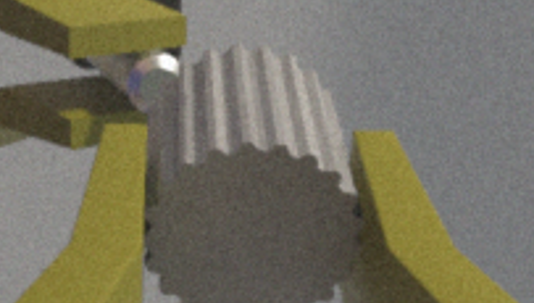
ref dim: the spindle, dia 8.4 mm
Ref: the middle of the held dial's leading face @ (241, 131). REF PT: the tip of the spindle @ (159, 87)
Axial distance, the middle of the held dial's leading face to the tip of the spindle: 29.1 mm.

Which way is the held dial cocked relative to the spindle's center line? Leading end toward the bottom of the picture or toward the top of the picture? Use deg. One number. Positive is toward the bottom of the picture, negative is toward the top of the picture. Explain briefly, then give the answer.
Leading end at (241, 131)
20 mm back along its center line: (251, 226)
If it were straight, that would be at (307, 182)
The difference has a component of 41.9 px toward the bottom of the picture
At about 9.58 px/mm, that's 41.9 / 9.58 = 4.4 mm
Its back end leans asin(4.4 / 20) = 13° that way, so its leading end points toward the top of the picture
Answer: -13
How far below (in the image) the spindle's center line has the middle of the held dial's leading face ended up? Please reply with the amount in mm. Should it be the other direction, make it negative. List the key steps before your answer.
Leading end at (241, 131), spindle at (159, 87)
Gap along the axis ≈ 29.1 mm
Pushed straight on, it lands at (171, 76)
Its miss has a component of 9.7 px toward the top of the picture
Scale that way ≈ 7.2 px/mm
Offset = 9.7 / 7.2 = 1.3 mm
Answer: -1.3
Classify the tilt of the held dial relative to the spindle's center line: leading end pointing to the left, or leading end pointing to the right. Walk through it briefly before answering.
Leading end at (241, 131)
20 mm back along its center line: (251, 226)
If it were straight, that would be at (307, 182)
The difference has a component of 51.7 px to the left
At about 9.65 px/mm, that's 51.7 / 9.65 = 5.4 mm
Its back end leans asin(5.4 / 20) = 16° that way, so its leading end points to the right
Answer: Right
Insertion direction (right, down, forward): [-0.34, -0.06, 0.94]
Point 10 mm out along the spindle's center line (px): (180, 104)
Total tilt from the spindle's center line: 20 degrees
